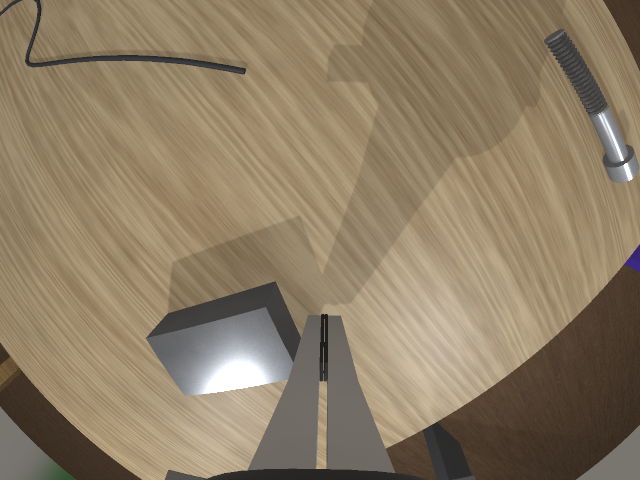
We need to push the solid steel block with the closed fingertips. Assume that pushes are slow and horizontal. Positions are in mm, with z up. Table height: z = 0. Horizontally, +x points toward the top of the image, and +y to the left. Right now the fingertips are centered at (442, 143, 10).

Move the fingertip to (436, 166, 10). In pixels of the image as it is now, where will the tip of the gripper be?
(279, 332)

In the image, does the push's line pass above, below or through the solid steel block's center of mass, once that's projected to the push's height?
Through it

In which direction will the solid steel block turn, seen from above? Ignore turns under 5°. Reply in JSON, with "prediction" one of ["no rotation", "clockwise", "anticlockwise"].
{"prediction": "no rotation"}

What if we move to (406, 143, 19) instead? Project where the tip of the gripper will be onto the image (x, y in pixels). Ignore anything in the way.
(323, 384)

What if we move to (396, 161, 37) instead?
(288, 419)

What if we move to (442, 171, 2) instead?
(272, 314)

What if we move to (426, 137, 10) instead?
(335, 347)

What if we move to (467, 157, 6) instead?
(296, 275)
